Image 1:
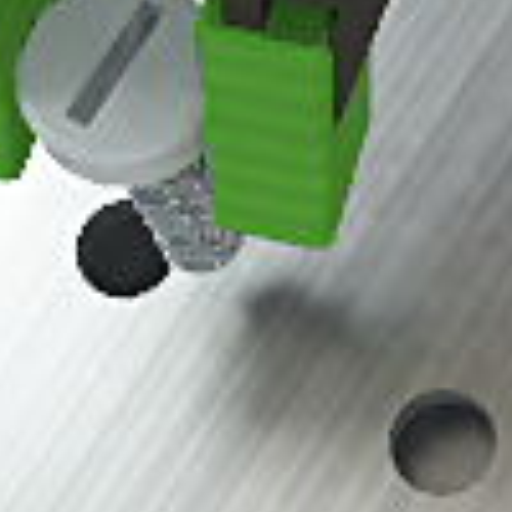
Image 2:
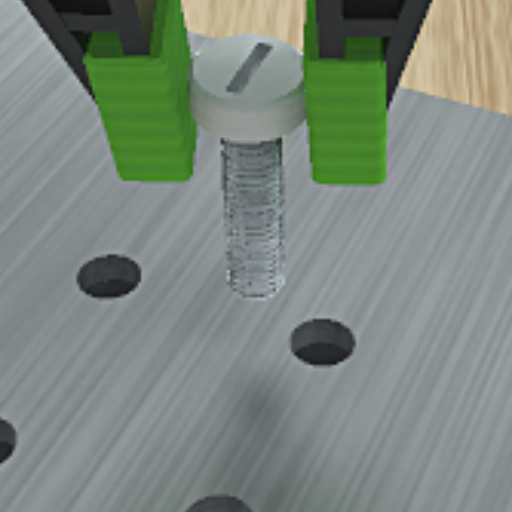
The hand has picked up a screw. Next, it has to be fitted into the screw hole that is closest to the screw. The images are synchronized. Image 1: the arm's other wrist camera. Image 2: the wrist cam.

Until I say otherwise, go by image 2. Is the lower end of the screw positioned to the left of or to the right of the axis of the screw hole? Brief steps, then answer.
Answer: Tip at (255, 281), screw hole at (322, 342)
Gap along the axis ≈ 8.8 mm
Pushed straight in, it lands at (256, 339)
Its miss has a component of 65.5 px left
Scale that way ≈ 9.15 px/mm
Offset = 65.5 / 9.15 = 7.2 mm
So: Left
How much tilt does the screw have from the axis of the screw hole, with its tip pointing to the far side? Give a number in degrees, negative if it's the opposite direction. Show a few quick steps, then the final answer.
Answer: If it were straight, the screw would be seen about 46° from end-on
It's seen about 43° from end-on
Its rear end leans 46 - 43 = 3° to the near side, so its tip points to the far side
So: 3
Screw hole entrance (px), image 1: (125, 248)
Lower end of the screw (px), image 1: (201, 232)
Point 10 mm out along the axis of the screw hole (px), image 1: (93, 206)
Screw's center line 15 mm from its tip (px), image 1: (160, 151)
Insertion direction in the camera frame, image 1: [0.09, 0.27, 0.96]
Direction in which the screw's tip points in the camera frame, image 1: [0.08, 0.31, 0.95]
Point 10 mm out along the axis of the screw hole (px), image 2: (324, 276)
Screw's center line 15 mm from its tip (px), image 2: (252, 176)
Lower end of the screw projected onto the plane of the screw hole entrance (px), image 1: (224, 268)
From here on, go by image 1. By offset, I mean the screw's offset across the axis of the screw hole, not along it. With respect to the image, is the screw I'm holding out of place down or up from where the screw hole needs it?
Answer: down
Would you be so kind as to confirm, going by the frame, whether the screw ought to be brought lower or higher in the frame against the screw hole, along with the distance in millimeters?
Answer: Higher, 1.6 mm
